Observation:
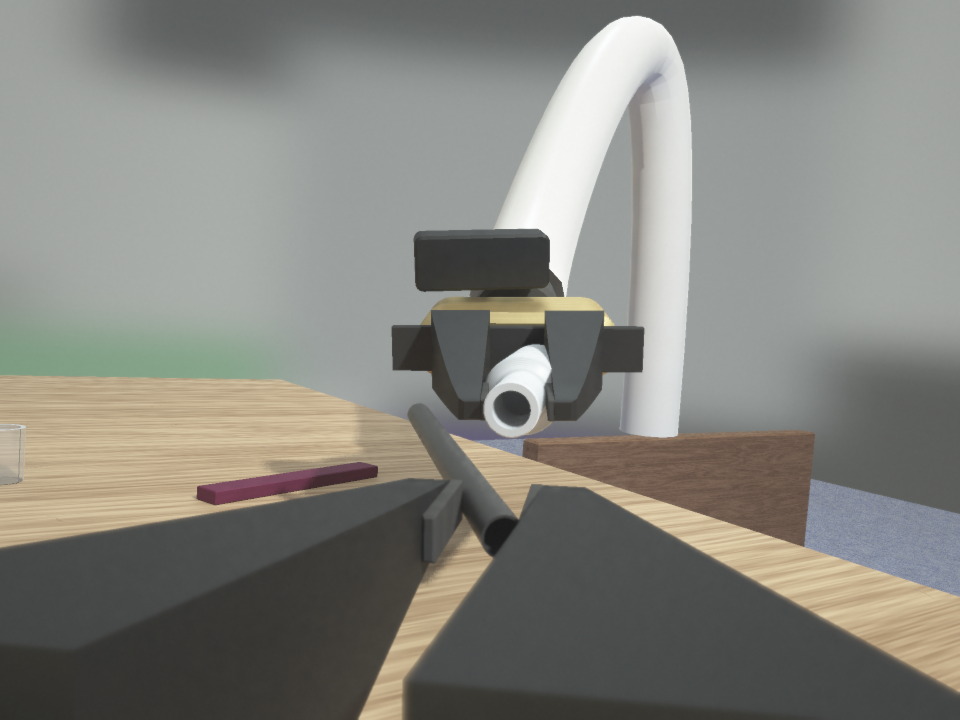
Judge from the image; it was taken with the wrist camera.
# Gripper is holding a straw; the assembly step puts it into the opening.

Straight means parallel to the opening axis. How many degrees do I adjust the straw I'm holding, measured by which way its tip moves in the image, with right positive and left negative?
18.9°
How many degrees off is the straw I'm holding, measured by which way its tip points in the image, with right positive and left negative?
-18.9°
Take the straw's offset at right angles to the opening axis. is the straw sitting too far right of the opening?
no
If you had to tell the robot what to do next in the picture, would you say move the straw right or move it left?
I'd say move it right.
